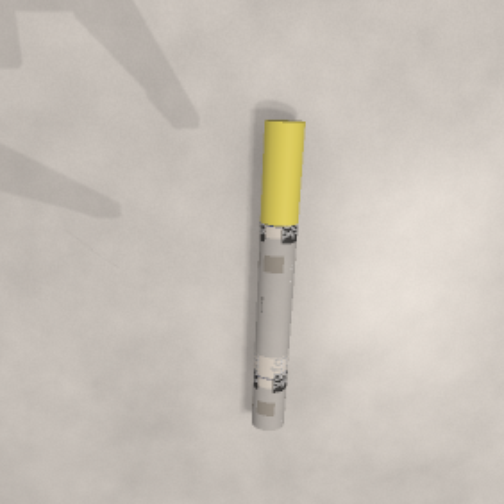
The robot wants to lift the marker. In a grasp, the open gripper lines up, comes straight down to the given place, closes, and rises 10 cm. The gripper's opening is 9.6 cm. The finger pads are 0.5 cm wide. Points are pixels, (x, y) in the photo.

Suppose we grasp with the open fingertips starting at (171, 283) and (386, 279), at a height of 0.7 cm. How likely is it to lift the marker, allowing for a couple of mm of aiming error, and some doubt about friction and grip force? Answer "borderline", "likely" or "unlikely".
likely
